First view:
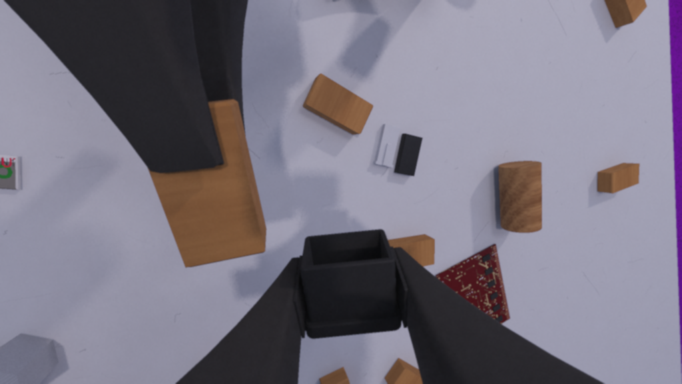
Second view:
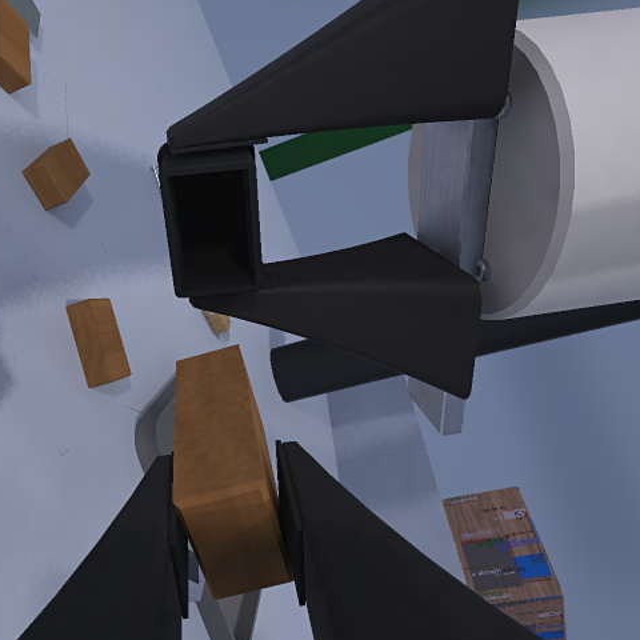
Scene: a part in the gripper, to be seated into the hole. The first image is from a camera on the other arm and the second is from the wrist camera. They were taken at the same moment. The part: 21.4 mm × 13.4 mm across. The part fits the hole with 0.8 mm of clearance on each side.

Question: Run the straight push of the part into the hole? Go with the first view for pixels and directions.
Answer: No. Roll the part 10° clockwise, as seen from its rear end. Shift the part 33.3 mm to the right and 9.9 mm toward the viewer. Then slide it straight in.

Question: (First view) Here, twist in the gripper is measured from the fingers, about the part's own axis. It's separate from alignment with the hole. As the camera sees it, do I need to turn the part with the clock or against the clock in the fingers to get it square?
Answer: with
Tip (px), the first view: (230, 248)
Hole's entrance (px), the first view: (345, 246)
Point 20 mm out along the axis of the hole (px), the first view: (339, 184)
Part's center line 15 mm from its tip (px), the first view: (217, 203)
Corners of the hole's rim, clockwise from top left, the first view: (309, 237), (380, 230), (389, 257), (305, 266)
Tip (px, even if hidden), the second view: (220, 392)
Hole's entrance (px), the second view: (213, 233)
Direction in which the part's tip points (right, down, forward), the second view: [-0.05, -0.43, 0.90]
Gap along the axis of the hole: 2.2 mm
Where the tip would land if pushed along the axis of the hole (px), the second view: (220, 386)
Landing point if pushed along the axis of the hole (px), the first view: (232, 254)
